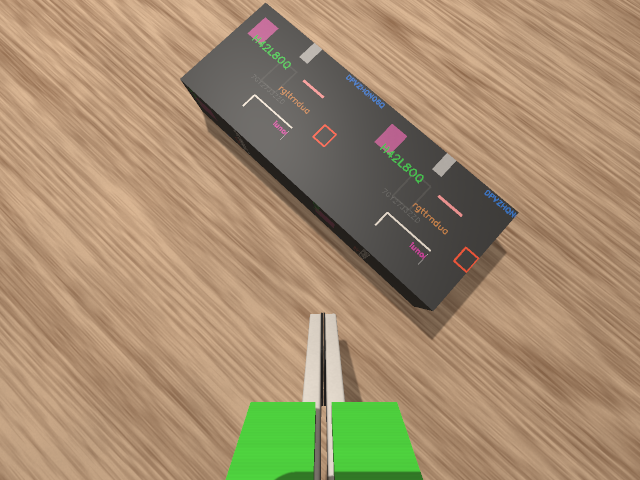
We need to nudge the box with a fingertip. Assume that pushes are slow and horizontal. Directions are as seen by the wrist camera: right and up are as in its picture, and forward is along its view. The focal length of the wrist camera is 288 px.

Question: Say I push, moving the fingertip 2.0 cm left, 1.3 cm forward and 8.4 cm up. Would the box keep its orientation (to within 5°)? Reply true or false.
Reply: false

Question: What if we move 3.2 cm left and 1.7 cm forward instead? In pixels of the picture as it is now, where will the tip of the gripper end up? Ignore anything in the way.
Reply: (255, 324)

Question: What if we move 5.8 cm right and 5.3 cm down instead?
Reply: (461, 463)

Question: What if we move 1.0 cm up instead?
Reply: (323, 311)
